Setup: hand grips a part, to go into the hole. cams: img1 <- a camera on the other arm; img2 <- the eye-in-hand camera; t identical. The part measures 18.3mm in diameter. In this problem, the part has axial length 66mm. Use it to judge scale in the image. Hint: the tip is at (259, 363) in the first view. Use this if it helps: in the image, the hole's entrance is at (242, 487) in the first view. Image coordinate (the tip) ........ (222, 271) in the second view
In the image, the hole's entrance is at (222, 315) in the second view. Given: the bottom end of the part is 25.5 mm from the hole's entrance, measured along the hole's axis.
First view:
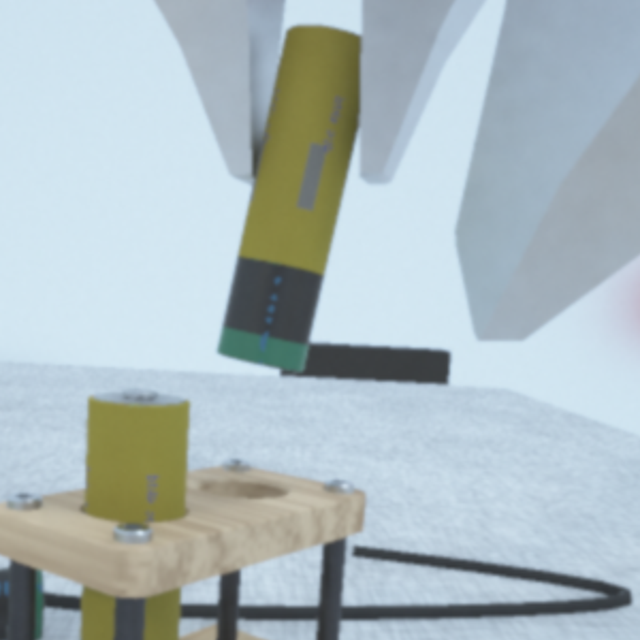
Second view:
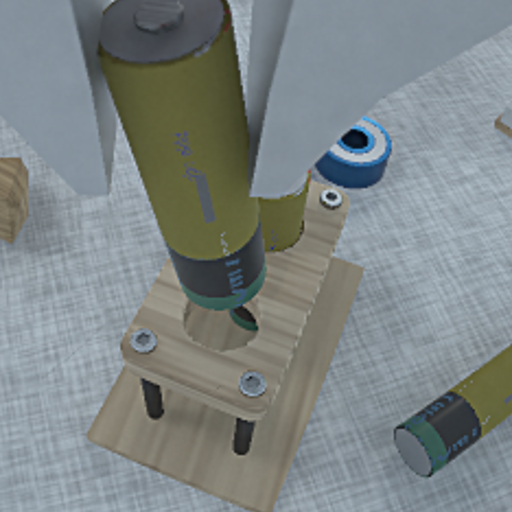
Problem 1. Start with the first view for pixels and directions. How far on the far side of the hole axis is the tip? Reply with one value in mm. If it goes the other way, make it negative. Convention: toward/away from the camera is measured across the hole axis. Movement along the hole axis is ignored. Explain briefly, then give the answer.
The first view: tip at (259, 363), hole at (242, 487)
The second view: tip at (222, 271), hole at (222, 315)
Let g be the gap along the axis, d the offset away from the first view's camera, and s the offset to the right in the first view
s ≈ 1.8 mm
In the first view it looks 25.8 mm out along the axis: 0.98 g + 0.21 d = 25.8
In the second view it looks 9.0 mm out along the axis: 0.5 g - 0.82 d - 0.27 s = 9.0
Solving: g = 25.5 mm, d = 4.0 mm
=> 4.0
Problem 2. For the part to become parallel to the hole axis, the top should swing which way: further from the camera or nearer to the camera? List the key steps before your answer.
If it were straight, the part would be seen about 86° from end-on
It's seen about 87° from end-on
Its top leans 87 - 86 = 1° further from the camera, so its tip points nearer to the camera
=> Nearer
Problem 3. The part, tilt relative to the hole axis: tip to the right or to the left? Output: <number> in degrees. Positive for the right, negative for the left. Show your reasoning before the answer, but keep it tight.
Tip at (259, 363)
50 mm back along its center line: (314, 117)
If it were straight, that would be at (274, 110)
The difference has a component of 40.2 px to the right
At about 5.05 px/mm, that's 40.2 / 5.05 = 8.0 mm
Its top leans asin(8.0 / 50) = 9° that way, so its tip points to the left
=> -9
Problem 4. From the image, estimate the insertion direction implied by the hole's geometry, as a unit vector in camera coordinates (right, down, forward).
[-0.05, 0.99, 0.16]
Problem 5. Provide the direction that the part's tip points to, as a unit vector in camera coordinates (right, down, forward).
[-0.21, 0.97, 0.14]
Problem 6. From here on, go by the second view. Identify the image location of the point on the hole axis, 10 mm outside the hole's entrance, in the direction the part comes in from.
(223, 293)
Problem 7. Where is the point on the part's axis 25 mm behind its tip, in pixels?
(205, 200)
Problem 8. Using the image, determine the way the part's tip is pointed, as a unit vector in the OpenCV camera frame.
[0.16, 0.50, 0.85]
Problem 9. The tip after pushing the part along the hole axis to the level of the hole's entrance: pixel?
(219, 331)
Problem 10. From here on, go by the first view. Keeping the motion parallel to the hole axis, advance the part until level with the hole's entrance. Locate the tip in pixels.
(251, 484)
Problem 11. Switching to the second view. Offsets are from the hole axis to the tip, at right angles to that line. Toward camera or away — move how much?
4.4 mm away from the camera.
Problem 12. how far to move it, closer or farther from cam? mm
farther, 4.4 mm
